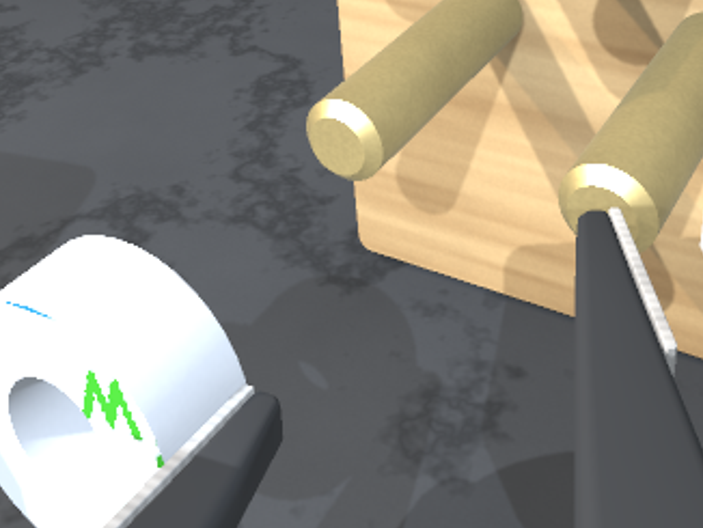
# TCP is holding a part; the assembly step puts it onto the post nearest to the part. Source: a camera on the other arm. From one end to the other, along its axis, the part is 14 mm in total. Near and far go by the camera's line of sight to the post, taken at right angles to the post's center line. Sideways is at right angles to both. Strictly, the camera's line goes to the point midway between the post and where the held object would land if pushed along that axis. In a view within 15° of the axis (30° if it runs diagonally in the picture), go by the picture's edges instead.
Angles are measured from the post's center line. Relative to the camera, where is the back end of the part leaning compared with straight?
Toward the camera
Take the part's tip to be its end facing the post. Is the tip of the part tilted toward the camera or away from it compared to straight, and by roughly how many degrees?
Away from the camera, 2°
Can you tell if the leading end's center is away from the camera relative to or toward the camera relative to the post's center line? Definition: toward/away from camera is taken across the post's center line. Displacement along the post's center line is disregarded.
away
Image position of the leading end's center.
[141, 359]
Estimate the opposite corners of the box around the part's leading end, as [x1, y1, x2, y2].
[42, 235, 253, 482]
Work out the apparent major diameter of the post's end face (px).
65 px
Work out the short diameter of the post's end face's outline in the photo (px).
45 px
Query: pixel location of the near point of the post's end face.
[353, 131]
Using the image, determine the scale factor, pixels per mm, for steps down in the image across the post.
6.8
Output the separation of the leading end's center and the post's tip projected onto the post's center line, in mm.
44.1 mm
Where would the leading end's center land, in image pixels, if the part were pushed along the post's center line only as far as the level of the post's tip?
[340, 173]
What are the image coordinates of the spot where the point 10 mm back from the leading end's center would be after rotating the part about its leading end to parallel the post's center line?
[81, 416]
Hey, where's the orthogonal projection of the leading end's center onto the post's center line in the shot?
[135, 328]
